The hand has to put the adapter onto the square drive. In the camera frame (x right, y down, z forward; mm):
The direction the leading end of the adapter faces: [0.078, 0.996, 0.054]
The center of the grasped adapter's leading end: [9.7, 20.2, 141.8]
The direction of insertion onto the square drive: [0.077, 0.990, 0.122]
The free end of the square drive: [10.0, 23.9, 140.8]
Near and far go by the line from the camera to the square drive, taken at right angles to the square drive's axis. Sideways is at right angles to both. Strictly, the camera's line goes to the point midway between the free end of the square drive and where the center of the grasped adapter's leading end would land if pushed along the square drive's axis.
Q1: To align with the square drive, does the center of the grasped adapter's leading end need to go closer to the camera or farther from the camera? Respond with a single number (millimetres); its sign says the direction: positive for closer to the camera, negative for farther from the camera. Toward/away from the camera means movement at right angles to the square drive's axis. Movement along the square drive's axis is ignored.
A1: 1.5

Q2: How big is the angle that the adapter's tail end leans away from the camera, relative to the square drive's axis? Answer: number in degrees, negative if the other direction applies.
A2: 3.9

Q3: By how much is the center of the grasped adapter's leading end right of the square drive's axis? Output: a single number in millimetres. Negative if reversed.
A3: -0.1
